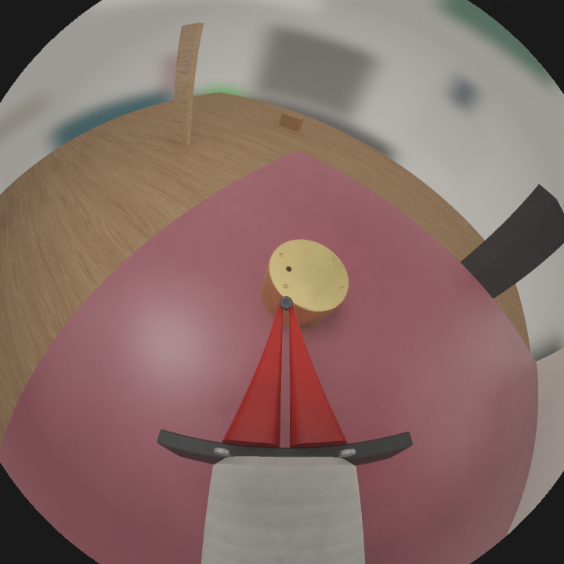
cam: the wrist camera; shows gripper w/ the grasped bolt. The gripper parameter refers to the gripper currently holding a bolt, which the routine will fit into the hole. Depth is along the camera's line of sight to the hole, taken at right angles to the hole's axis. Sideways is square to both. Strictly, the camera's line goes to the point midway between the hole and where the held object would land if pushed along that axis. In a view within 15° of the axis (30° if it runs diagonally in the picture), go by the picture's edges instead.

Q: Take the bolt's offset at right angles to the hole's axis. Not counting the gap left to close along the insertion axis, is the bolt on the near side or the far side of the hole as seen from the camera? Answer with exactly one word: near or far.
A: near
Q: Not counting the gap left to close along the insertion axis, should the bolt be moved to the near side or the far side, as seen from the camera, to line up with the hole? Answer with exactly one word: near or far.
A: far
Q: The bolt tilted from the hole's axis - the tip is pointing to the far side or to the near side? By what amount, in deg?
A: 24 degrees to the far side
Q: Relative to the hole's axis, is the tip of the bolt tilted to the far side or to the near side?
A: far side
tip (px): (286, 307)
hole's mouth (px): (288, 269)
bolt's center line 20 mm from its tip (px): (286, 304)
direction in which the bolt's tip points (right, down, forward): [0.01, 0.20, 0.98]
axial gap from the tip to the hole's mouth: 0.0020 m
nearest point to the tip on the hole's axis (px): (289, 267)
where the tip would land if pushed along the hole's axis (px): (285, 308)
